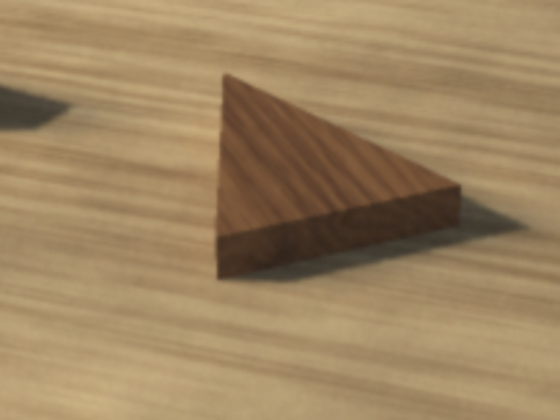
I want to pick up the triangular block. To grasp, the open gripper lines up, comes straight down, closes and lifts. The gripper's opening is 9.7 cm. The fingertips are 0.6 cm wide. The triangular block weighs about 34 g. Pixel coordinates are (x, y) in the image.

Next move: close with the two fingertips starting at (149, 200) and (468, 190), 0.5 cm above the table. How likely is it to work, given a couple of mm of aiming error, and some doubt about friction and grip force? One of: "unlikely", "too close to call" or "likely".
likely
